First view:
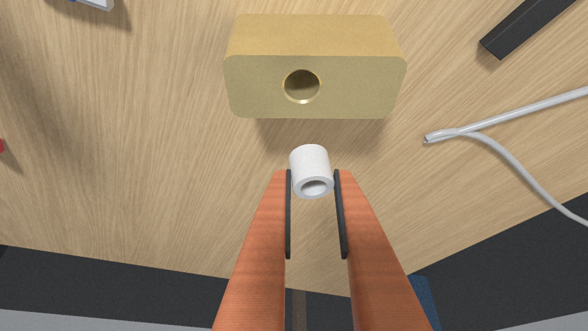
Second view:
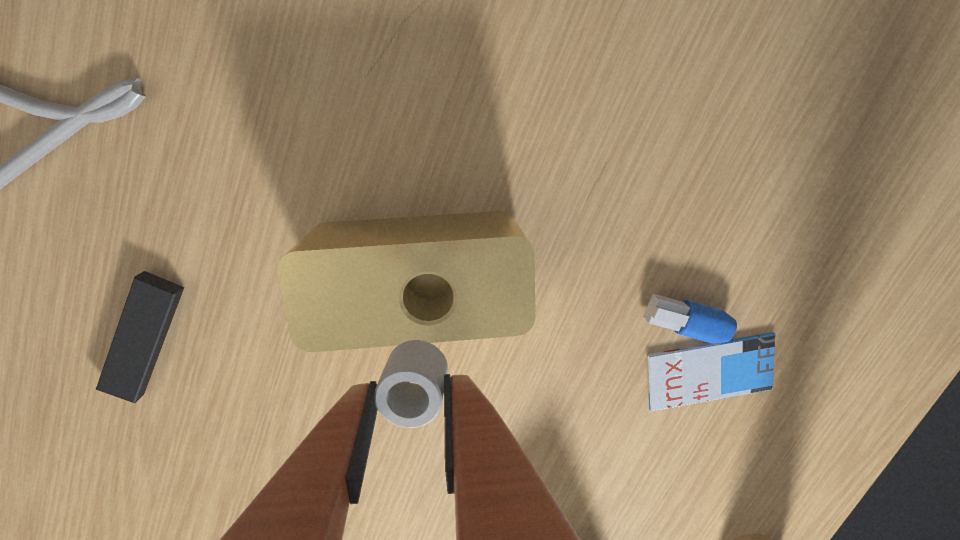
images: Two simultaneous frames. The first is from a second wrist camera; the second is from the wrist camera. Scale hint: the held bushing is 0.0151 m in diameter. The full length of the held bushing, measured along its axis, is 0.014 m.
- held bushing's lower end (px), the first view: [308, 157]
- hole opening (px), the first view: [301, 87]
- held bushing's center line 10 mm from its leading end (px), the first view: [312, 178]
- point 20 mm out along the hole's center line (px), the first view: [302, 114]
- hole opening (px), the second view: [428, 298]
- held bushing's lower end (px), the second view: [417, 367]
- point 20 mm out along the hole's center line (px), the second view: [426, 324]
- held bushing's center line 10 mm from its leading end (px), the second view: [411, 389]
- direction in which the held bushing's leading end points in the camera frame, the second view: [0.03, -0.31, 0.95]
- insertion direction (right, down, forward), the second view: [-0.07, -0.32, 0.95]
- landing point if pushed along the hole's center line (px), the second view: [423, 299]
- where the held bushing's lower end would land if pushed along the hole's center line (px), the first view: [305, 87]

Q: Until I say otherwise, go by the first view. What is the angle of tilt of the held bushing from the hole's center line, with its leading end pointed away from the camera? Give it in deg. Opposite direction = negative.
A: -1
